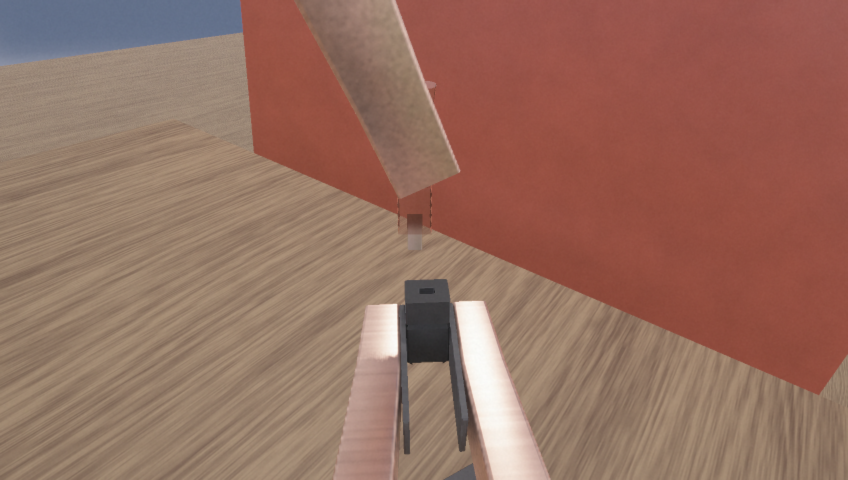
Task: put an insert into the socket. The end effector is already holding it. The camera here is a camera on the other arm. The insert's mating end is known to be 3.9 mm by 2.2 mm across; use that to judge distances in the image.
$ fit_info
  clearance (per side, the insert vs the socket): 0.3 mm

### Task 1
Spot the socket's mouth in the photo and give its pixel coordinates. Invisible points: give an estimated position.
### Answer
(426, 290)
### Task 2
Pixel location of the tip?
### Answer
(414, 247)
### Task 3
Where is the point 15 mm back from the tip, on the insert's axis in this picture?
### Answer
(414, 197)
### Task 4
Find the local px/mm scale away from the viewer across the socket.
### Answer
2.2
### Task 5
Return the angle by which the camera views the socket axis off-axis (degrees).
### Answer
53°
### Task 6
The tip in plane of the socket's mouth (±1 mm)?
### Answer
no
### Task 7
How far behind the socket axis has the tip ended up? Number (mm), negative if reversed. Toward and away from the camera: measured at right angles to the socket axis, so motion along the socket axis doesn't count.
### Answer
-0.3
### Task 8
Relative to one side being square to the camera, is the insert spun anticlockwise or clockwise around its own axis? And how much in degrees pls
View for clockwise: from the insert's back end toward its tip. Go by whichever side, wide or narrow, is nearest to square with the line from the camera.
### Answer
Hard to tell from this view: probably between 7° clockwise and 21° anticlockwise. A closer look or another angle would help.
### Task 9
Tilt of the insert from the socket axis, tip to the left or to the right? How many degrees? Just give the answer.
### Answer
0°
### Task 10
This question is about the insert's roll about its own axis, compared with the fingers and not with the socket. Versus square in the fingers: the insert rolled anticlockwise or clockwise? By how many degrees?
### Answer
Hard to tell from this view: somewhere between 30° clockwise and 2° clockwise. I'd look again from closer, or from another side.
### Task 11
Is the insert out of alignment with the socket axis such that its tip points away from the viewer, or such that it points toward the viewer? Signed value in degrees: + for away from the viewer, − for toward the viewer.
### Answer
0
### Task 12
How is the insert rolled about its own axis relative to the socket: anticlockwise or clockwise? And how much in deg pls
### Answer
Can't tell exactly from this view: probably between 8° clockwise and 20° anticlockwise. I'd look again from closer, or from another side.
